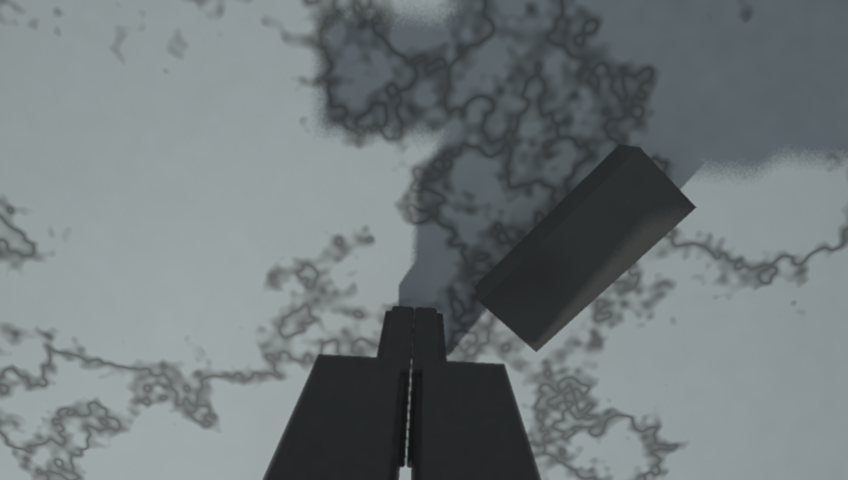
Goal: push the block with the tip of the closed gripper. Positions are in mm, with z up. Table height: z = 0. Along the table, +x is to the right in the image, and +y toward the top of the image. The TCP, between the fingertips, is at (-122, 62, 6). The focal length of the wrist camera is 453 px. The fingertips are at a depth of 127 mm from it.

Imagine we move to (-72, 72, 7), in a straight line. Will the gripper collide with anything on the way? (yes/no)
yes

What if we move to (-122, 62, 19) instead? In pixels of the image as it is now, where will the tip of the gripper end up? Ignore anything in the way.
(410, 372)
